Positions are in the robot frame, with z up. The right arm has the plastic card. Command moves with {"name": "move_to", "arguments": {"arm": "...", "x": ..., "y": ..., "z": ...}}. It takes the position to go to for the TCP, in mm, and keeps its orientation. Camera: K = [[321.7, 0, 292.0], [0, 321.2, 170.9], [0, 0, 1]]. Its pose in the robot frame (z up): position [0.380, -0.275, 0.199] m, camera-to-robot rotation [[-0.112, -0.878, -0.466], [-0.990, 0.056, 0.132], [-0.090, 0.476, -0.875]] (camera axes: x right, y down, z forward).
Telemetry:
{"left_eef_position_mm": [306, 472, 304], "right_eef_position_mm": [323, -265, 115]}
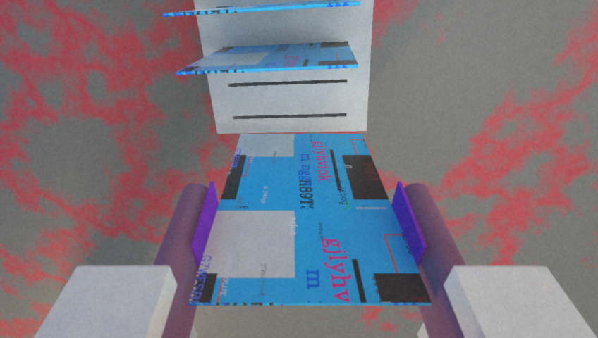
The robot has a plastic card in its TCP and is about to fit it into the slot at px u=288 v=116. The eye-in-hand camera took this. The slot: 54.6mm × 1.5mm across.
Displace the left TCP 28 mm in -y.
{"name": "move_to", "arguments": {"arm": "left", "x": 306, "y": 444, "z": 304}}
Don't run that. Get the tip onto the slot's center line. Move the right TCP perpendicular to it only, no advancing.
{"name": "move_to", "arguments": {"arm": "right", "x": 328, "y": -259, "z": 115}}
